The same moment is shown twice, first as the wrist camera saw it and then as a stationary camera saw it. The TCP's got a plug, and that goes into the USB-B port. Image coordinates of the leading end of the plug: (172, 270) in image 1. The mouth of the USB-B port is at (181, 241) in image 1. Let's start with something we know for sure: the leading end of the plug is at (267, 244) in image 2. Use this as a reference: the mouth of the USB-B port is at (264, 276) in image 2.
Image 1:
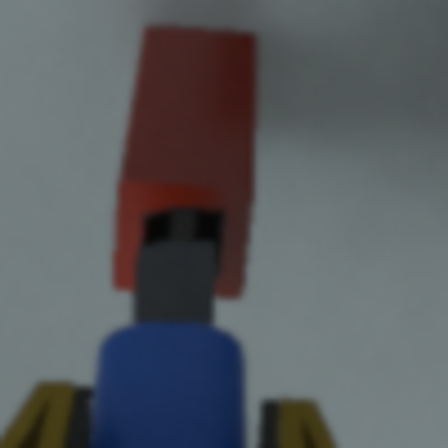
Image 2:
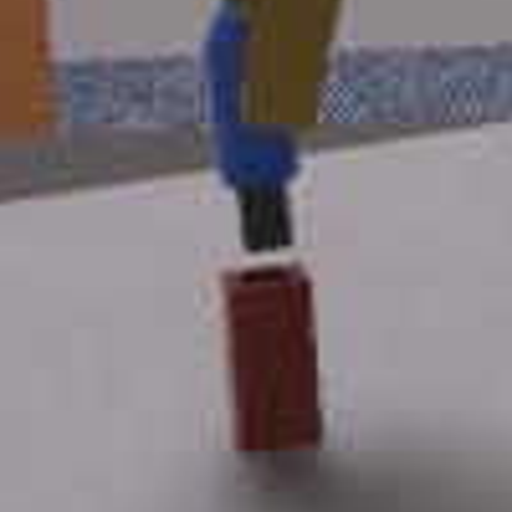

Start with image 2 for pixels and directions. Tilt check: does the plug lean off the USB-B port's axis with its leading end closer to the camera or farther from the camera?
farther
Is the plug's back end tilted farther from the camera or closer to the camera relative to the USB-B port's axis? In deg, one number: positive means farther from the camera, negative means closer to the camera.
-3
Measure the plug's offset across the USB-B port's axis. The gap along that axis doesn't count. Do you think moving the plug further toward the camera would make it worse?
No
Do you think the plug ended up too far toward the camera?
No
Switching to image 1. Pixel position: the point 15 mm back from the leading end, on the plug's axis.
(169, 399)
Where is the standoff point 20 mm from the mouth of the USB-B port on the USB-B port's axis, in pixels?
(167, 398)
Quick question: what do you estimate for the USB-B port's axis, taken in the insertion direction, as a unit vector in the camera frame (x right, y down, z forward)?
[0.01, -0.44, 0.90]
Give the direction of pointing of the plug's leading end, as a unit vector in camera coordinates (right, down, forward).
[-0.04, -0.48, 0.87]
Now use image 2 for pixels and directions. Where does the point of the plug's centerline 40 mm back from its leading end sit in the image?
(240, 16)
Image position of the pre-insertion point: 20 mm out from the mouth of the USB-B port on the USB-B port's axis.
(256, 160)
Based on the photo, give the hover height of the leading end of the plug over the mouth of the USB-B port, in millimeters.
5.2 mm
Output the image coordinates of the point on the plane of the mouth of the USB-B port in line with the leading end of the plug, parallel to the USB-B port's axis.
(269, 274)
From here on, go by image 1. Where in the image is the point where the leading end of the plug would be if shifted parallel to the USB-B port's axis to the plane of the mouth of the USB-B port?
(176, 234)
